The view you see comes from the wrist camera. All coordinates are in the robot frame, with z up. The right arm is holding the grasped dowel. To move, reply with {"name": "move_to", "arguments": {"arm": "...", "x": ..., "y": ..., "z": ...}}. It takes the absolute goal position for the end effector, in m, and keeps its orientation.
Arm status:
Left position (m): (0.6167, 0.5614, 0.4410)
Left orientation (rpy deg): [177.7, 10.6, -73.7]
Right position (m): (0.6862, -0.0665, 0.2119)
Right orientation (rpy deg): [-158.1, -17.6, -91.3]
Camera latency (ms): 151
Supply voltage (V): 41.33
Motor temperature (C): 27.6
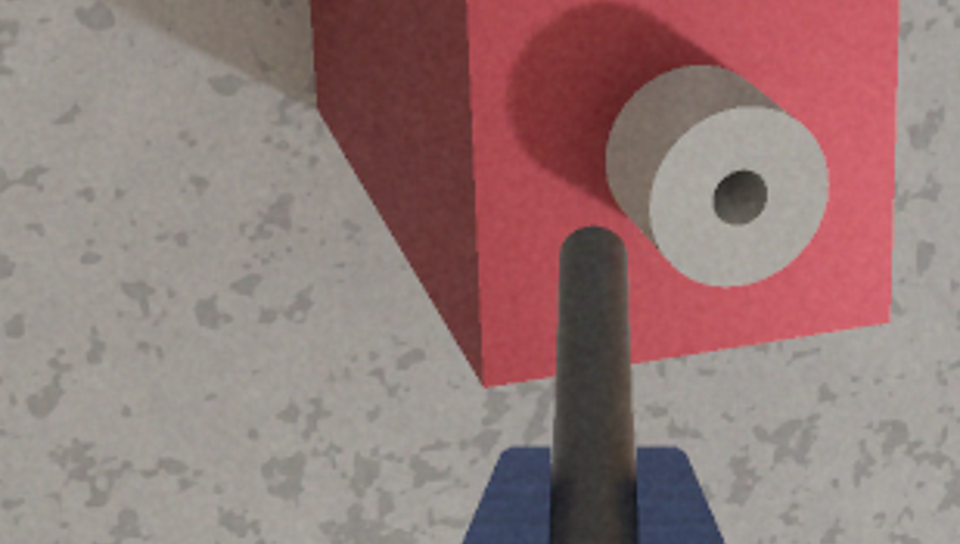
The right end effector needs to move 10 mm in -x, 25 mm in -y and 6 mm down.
{"name": "move_to", "arguments": {"arm": "right", "x": 0.6762, "y": -0.0915, "z": 0.2059}}
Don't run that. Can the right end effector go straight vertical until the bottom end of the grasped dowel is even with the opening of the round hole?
{"name": "move_to", "arguments": {"arm": "right", "x": 0.6862, "y": -0.0665, "z": 0.1834}}
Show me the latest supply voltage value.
41.33 V
